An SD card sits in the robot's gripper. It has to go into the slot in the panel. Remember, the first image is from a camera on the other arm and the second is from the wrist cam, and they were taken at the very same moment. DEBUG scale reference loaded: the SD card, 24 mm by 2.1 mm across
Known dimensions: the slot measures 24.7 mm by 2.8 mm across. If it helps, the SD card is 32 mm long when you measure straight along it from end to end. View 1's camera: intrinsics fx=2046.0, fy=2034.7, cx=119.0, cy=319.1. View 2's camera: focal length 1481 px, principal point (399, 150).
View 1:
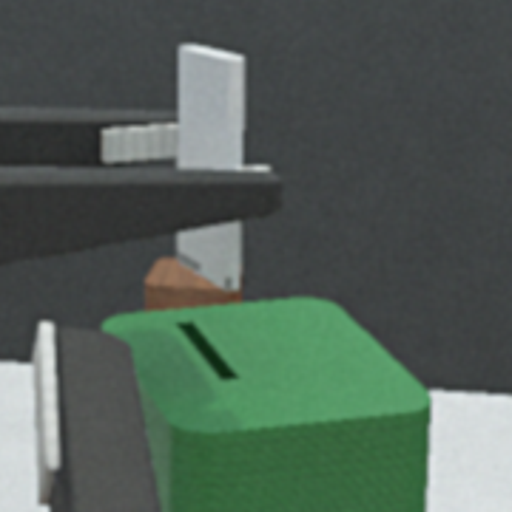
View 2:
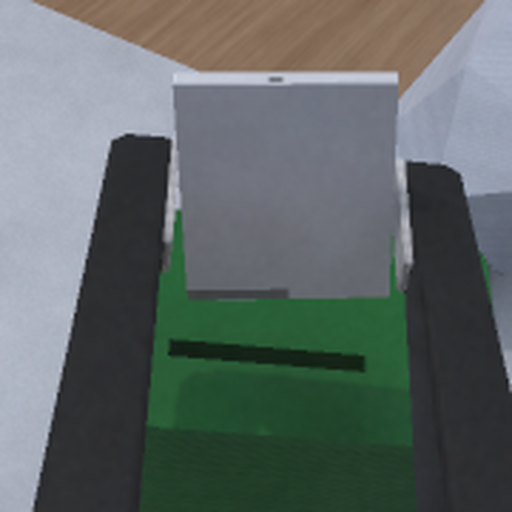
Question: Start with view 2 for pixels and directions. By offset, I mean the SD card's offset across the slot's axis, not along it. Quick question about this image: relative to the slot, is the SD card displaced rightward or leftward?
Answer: It's displaced rightward.
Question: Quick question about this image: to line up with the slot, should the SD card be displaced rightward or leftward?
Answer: It should be displaced leftward.
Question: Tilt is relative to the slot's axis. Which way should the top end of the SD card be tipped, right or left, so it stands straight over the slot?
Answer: It should be tipped right.
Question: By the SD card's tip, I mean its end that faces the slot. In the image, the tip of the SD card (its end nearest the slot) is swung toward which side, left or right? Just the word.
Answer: right
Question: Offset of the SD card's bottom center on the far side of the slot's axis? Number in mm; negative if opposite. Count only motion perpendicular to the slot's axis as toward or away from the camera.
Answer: -0.1
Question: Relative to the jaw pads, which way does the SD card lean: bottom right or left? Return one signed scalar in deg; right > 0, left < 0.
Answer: +8
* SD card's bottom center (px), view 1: (206, 275)
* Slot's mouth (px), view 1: (206, 349)
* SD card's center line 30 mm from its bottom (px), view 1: (210, 65)
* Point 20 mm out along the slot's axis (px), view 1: (207, 218)
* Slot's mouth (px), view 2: (268, 355)
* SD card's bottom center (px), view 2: (288, 293)
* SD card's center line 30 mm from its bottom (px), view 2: (286, 92)
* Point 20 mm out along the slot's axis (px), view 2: (288, 243)
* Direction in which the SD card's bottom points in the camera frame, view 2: [-0.04, 0.78, 0.62]
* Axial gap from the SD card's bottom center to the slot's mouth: 11.8 mm
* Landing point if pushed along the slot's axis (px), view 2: (276, 358)
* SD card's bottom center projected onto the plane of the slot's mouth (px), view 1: (206, 352)
